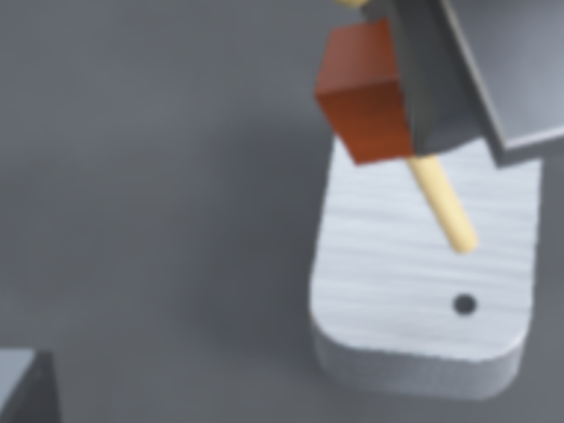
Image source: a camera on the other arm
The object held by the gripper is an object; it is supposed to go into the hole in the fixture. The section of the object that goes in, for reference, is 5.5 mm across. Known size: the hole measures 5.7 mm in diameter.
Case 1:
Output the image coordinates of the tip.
(464, 244)

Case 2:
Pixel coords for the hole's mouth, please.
(464, 304)

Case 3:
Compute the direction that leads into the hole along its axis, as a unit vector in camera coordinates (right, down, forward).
[0.01, 0.44, 0.90]

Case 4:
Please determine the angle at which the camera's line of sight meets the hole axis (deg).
27°

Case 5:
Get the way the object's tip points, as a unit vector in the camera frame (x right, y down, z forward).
[0.37, 0.57, 0.73]

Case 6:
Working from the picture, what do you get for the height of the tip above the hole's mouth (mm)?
24.9 mm

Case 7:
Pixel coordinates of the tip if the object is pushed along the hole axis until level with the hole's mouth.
(458, 300)

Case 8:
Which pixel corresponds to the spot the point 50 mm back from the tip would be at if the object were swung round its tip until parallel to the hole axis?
(481, 89)

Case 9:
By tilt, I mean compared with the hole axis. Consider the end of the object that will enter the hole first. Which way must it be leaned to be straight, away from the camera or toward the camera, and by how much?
Away from the camera, 9°

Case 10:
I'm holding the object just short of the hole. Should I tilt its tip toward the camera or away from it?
Away from the camera.

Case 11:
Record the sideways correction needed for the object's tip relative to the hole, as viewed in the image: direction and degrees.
Left, 23°
